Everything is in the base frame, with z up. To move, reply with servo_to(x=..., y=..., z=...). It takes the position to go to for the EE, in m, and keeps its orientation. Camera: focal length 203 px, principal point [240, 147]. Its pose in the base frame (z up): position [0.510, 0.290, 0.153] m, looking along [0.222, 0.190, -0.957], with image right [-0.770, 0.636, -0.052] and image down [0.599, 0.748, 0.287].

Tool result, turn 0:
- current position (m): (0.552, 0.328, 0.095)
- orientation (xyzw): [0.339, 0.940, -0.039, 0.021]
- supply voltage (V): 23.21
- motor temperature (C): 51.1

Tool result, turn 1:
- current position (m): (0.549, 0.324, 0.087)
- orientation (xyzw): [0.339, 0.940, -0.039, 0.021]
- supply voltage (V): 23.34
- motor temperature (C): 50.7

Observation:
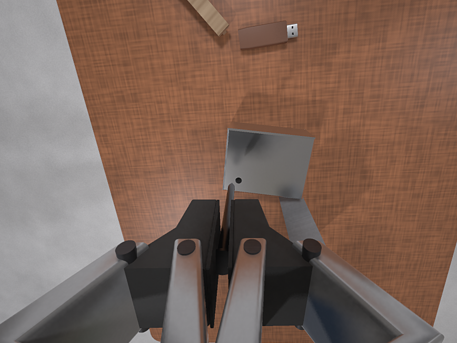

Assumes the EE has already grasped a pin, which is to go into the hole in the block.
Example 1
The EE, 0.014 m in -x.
servo_to(x=0.535, y=0.324, z=0.087)
